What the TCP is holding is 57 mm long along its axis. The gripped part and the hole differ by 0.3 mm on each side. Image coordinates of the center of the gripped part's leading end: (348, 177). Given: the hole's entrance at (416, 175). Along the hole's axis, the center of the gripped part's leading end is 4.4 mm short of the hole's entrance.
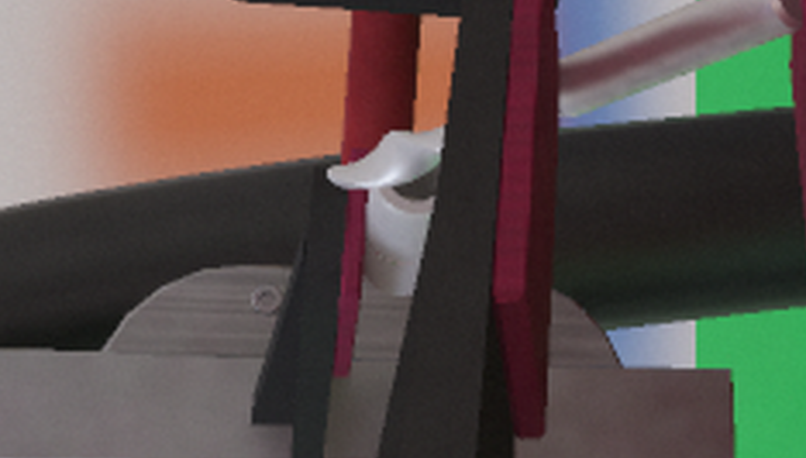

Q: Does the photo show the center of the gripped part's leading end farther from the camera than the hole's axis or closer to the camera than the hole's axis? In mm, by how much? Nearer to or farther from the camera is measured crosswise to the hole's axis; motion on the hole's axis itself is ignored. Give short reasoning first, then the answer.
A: Leading end at (348, 177), hole at (416, 175)
Gap along the axis ≈ 4.4 mm
Pushed straight in, it lands at (347, 192)
Its miss has a component of 26.9 px closer to the camera
Scale that way ≈ 9.42 px/mm
Offset = 26.9 / 9.42 = 2.9 mm
=> closer, 2.9 mm
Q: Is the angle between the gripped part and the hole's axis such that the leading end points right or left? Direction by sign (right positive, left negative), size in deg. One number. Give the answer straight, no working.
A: -33
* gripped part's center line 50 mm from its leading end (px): (725, 23)
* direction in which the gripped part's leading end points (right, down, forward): [-0.72, 0.31, 0.63]
